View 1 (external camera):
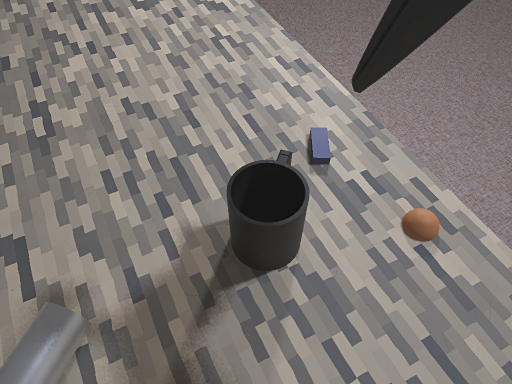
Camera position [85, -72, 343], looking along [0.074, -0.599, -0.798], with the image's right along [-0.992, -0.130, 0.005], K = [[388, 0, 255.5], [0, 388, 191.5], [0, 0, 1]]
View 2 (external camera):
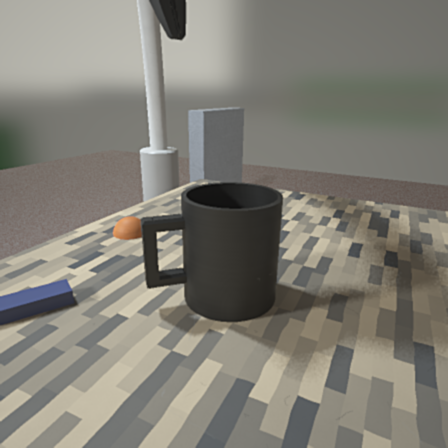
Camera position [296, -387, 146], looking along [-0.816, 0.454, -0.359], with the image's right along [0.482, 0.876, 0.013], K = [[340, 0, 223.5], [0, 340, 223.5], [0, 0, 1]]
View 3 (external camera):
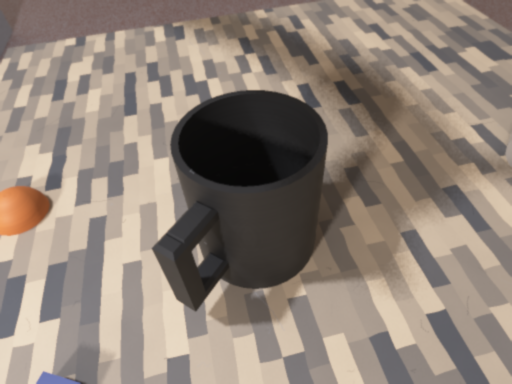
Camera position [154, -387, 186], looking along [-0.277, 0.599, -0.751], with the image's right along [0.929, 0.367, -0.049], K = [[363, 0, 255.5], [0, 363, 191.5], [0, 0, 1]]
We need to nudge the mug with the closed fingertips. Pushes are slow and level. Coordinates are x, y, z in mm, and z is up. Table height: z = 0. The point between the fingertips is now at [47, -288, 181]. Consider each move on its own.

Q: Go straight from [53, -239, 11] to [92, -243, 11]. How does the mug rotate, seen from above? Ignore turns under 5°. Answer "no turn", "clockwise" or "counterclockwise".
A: clockwise

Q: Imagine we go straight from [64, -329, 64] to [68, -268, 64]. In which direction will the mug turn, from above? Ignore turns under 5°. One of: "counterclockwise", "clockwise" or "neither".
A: clockwise

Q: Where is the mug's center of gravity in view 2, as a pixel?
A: [222, 254]

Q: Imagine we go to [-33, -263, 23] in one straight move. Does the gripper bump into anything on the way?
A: No

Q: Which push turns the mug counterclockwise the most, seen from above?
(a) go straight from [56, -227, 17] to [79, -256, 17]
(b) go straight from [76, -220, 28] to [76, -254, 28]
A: (b)

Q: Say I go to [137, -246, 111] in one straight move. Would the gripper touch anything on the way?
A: No
